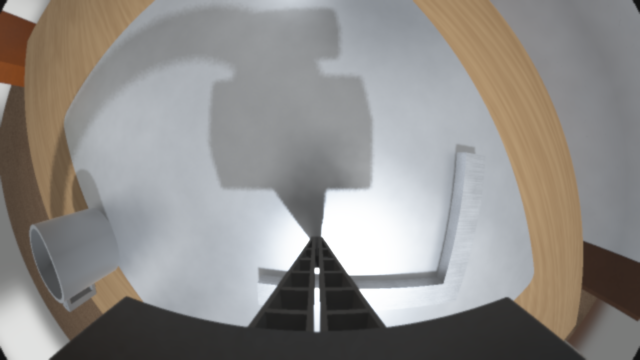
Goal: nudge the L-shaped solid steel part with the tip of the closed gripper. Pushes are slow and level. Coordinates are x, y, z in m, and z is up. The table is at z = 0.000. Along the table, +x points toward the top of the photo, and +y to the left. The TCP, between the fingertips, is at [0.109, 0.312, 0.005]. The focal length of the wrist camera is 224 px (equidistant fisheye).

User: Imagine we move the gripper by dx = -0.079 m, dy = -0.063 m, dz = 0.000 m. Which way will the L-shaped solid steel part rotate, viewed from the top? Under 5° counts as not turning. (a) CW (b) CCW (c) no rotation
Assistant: b

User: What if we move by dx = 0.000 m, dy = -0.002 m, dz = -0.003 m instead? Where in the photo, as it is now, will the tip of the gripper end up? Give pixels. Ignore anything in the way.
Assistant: [320, 240]
